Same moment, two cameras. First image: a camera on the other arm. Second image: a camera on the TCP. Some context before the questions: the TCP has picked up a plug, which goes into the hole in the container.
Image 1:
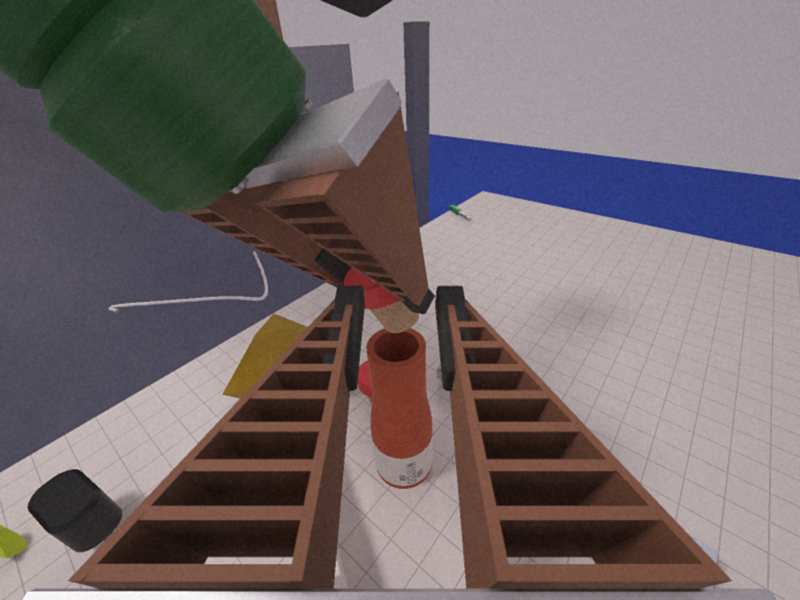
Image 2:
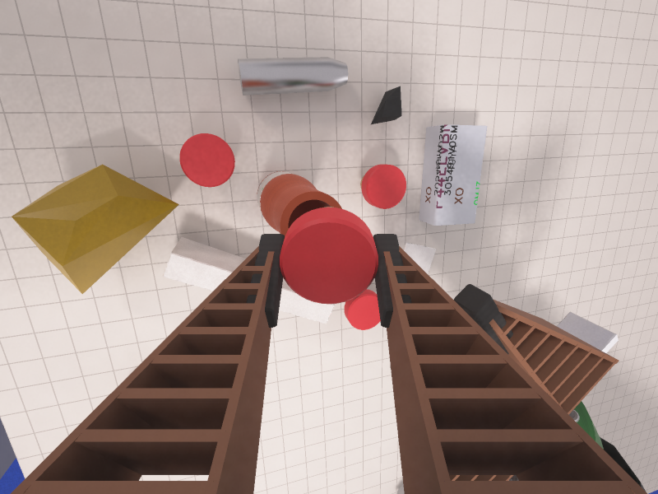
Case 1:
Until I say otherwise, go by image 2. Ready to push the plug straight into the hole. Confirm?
No. Swing the plug's back end 15 degrees right and 11 degrees up in the image, pivoting on its leading end. Shift the plug 2.6 mm left and 2.2 mm down in the image. Then guide it straight in.
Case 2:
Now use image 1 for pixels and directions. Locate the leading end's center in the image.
(401,320)
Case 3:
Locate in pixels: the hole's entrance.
(396,345)
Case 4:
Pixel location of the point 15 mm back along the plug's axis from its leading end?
(389,294)
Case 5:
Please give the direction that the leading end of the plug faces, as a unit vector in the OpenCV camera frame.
[0.36, 0.78, 0.52]
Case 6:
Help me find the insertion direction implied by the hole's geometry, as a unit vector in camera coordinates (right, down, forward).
[0.04, 0.81, 0.59]
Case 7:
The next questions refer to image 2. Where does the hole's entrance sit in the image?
(313,225)
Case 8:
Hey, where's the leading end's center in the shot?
(329,227)
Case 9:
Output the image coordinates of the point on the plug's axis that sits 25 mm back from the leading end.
(329,258)
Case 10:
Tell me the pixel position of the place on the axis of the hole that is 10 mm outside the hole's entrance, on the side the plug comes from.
(319,230)
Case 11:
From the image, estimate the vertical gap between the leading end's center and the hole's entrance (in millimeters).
15.4 mm
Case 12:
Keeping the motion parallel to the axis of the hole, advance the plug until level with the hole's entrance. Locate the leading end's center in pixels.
(319,219)
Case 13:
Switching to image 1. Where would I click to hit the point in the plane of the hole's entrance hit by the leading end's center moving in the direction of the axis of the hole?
(403,345)
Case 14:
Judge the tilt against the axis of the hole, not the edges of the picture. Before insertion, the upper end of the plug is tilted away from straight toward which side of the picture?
Left
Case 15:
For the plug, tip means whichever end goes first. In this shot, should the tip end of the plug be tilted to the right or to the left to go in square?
It should be tilted to the left.
